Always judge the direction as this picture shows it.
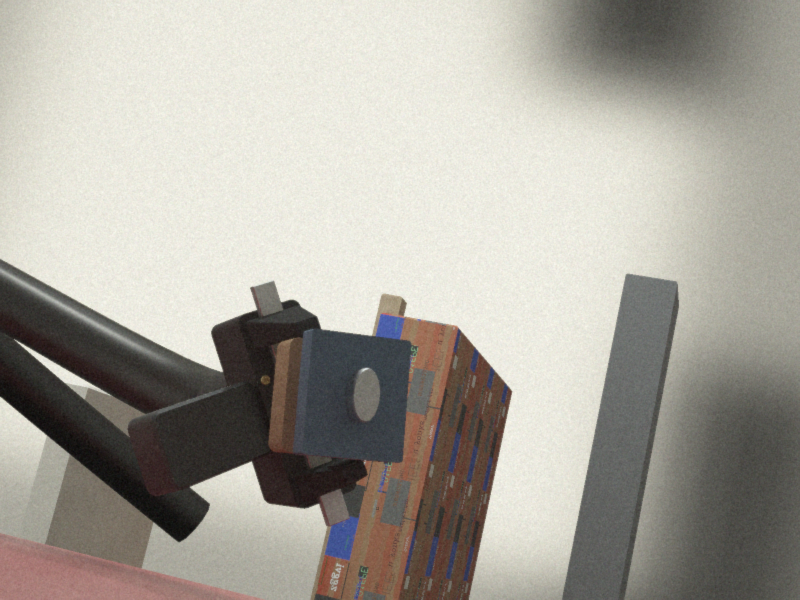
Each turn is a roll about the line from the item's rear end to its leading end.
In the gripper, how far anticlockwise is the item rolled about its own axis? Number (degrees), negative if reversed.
-24
